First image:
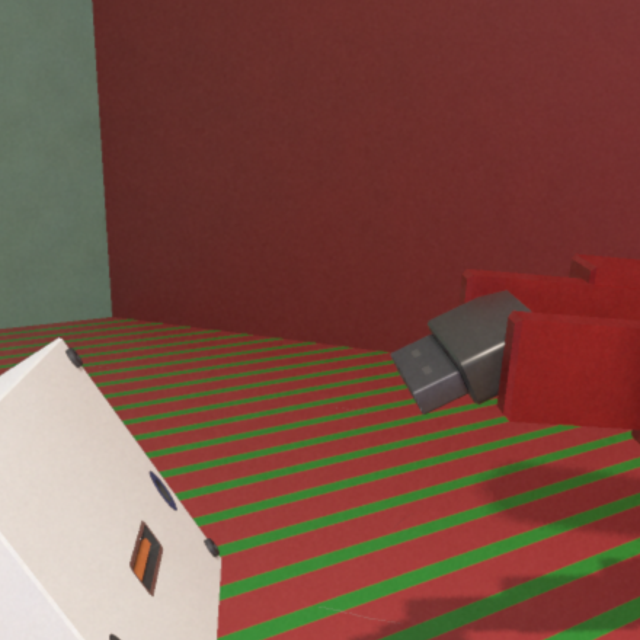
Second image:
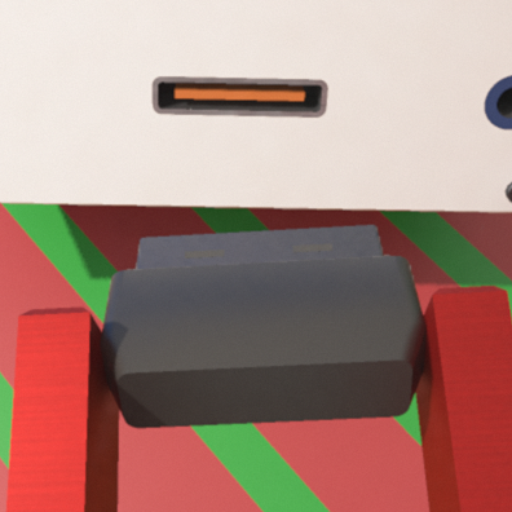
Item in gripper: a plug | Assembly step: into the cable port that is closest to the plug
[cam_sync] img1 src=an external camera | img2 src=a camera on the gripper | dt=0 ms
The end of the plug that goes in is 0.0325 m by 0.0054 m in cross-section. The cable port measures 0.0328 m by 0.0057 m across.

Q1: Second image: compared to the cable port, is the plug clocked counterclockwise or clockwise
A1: counterclockwise

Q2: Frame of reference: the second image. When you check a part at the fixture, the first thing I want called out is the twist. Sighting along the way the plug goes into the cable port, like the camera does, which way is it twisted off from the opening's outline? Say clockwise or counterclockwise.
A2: counterclockwise

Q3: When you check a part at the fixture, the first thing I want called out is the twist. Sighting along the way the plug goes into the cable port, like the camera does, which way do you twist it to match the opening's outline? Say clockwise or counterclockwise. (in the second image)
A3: clockwise

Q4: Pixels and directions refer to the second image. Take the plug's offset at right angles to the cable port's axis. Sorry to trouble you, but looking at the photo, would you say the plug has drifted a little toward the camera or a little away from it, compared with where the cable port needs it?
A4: toward

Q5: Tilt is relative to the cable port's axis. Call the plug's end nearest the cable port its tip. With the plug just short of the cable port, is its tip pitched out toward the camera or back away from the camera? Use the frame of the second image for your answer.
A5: Out toward the camera

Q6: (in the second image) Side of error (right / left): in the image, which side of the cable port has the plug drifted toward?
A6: Right
